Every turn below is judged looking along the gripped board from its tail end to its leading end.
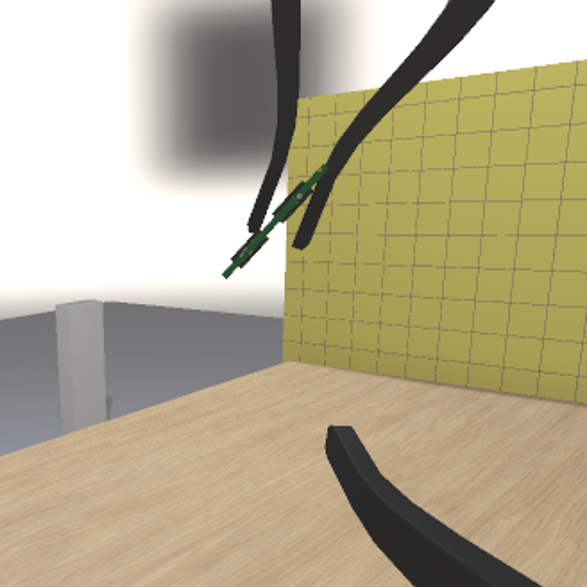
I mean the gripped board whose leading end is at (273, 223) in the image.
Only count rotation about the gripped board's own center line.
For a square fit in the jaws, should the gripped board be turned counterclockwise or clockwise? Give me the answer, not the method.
clockwise
